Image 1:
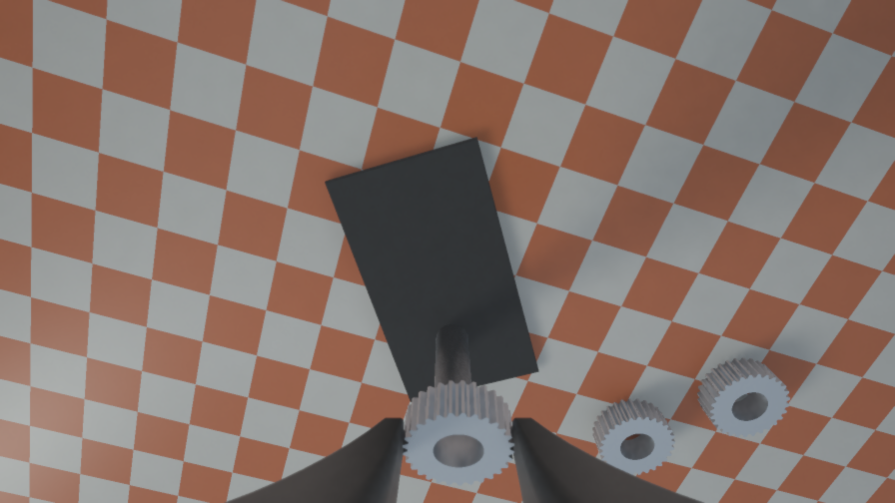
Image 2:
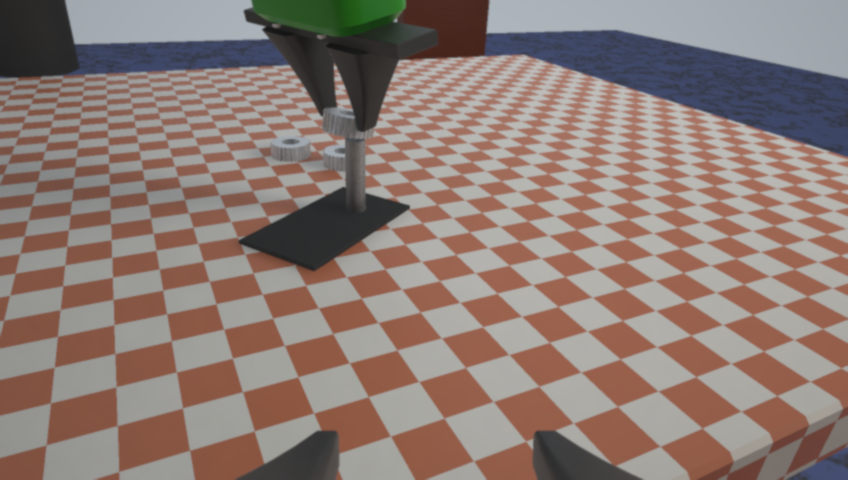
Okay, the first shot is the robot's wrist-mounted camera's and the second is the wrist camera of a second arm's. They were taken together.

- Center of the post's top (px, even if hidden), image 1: (453, 419)
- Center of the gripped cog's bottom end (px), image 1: (458, 418)
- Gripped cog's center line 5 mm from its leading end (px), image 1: (458, 435)
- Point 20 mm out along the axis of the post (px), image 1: (454, 484)
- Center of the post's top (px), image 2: (355, 138)
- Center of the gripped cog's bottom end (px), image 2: (347, 132)
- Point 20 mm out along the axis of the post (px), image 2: (354, 98)
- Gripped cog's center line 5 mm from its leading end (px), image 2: (349, 122)
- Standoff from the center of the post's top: 3.7 mm
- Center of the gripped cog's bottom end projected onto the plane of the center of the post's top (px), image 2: (347, 139)
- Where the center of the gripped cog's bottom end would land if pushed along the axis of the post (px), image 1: (458, 407)
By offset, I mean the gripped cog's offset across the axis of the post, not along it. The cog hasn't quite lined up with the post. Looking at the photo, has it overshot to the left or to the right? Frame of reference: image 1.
It has overshot to the right.
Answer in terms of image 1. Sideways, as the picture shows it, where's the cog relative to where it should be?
Too far right
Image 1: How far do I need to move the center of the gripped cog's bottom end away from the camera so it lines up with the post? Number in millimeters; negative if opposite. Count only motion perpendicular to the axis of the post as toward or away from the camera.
3.6
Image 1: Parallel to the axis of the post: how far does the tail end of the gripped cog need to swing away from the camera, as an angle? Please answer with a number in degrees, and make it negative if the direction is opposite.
-9.2
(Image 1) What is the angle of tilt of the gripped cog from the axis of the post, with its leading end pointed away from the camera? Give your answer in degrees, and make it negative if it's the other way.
-9.2
